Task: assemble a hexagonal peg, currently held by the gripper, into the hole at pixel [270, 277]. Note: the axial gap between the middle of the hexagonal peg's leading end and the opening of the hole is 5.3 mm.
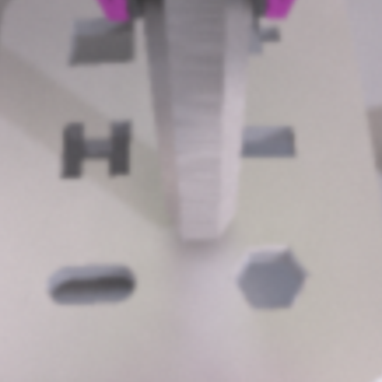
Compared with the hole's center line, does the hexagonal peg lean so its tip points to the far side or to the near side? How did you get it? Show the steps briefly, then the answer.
If it were straight, the hexagonal peg would be seen about 31° from end-on
It's seen about 24° from end-on
Its top leans 31 - 24 = 7° to the near side, so its tip points to the far side
Final answer: far side
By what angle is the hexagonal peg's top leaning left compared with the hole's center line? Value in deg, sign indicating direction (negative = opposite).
-1
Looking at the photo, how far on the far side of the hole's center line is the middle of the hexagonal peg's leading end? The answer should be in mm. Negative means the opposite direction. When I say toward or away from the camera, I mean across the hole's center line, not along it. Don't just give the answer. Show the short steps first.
Tip at (200, 211), hole at (270, 277)
Gap along the axis ≈ 5.3 mm
Pushed straight in, it lands at (201, 221)
Its miss has a component of 52.7 px to the far side
Scale that way ≈ 3.35 px/mm
Offset = 52.7 / 3.35 = 15.7 mm
Final answer: +15.7
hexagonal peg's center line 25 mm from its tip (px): (200, 168)
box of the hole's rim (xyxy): [235, 248, 304, 306]
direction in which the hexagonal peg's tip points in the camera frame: [-0.03, 0.24, 0.97]
